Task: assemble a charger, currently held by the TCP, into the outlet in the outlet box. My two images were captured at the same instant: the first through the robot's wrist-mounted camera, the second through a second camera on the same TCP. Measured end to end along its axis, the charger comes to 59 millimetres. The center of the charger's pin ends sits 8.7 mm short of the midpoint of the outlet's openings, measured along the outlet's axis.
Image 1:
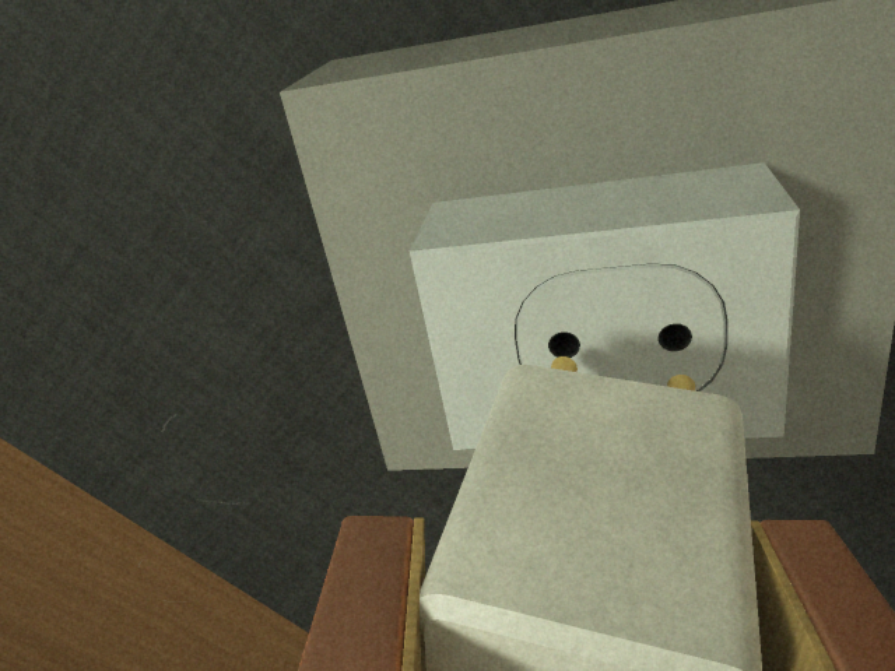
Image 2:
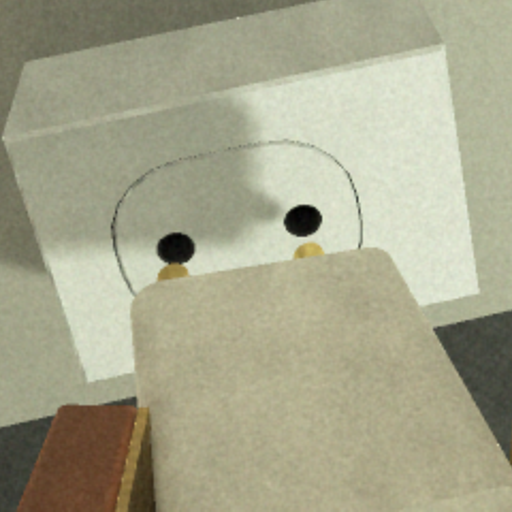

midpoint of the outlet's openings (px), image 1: (618, 341)
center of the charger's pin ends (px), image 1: (621, 374)
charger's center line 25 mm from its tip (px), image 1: (605, 477)
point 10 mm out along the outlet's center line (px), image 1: (621, 373)
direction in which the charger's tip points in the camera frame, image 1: [0.29, -0.53, 0.80]
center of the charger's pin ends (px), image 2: (241, 264)
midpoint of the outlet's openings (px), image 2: (239, 234)
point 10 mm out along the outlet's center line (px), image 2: (243, 276)
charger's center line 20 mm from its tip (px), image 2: (272, 355)
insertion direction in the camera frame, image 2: [-0.14, -0.38, 0.92]
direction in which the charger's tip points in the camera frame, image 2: [-0.27, -0.34, 0.90]
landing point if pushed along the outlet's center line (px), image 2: (237, 228)
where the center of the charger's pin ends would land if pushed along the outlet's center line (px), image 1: (619, 347)
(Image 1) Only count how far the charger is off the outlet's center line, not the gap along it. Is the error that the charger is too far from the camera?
Yes
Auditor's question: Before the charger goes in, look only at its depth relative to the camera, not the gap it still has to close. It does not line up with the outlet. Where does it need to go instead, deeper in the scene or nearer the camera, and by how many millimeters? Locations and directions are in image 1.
Nearer the camera, 1.1 mm
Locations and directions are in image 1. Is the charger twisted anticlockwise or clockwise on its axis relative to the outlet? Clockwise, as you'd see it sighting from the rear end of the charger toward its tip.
clockwise
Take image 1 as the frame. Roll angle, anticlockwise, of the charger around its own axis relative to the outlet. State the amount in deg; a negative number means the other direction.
-10
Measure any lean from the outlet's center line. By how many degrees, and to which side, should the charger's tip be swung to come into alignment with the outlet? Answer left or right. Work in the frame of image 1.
8 degrees, left
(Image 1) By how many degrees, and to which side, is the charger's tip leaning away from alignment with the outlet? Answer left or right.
8 degrees, right
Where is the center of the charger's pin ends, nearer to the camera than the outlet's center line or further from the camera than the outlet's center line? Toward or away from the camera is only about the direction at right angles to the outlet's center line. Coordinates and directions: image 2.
nearer
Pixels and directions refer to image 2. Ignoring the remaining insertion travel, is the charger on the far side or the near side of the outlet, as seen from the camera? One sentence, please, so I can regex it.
It is on the near side.
